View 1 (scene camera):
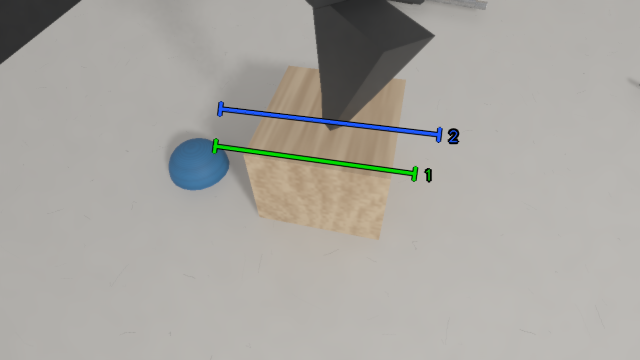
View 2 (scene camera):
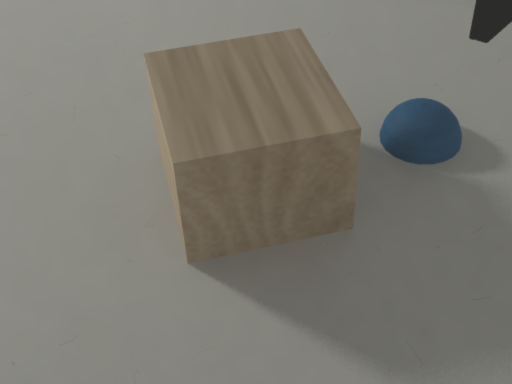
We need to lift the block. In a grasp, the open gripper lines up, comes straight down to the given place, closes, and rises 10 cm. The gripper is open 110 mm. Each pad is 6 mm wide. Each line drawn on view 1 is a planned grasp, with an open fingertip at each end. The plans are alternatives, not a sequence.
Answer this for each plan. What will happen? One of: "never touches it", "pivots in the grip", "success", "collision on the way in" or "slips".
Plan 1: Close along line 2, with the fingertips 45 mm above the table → success
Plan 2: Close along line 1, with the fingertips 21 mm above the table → success
